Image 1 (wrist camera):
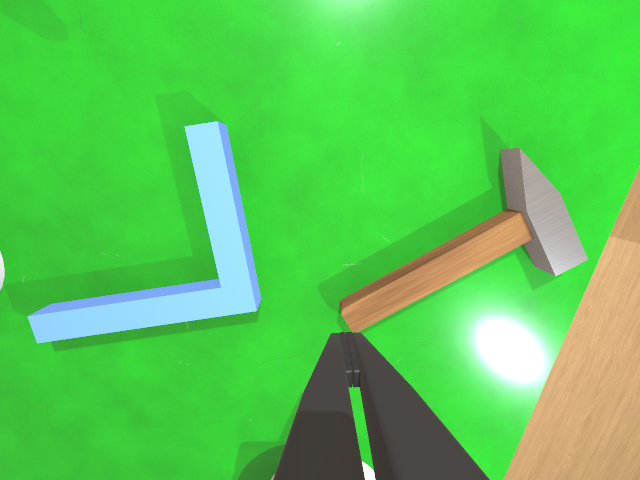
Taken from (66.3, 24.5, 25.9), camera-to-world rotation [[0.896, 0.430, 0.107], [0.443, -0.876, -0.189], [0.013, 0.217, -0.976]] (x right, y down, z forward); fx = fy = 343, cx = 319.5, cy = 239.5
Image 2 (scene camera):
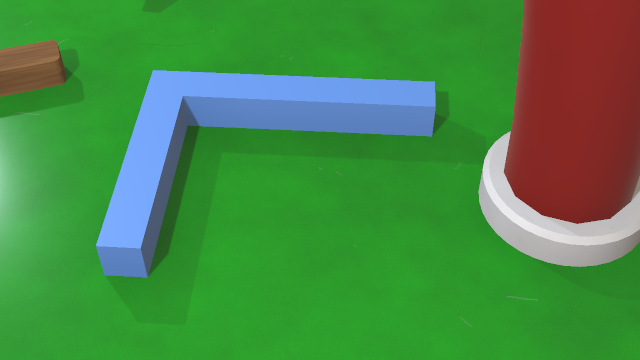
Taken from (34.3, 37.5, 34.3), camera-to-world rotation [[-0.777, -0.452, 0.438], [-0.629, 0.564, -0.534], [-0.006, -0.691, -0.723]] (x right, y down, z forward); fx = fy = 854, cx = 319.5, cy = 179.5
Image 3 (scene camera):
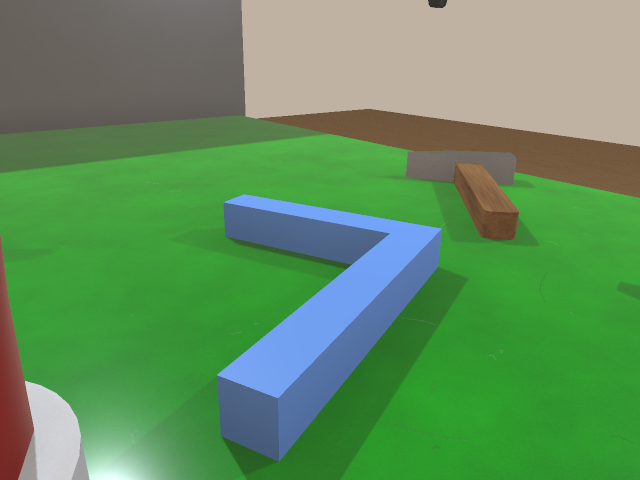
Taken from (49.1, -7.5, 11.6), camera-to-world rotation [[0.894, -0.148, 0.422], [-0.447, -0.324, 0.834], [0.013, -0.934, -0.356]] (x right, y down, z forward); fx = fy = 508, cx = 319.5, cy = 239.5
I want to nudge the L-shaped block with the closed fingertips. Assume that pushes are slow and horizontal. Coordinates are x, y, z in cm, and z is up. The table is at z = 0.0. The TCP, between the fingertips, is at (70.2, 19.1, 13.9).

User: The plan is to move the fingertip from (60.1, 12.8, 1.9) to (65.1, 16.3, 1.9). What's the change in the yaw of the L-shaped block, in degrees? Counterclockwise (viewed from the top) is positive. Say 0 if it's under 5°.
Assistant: 0
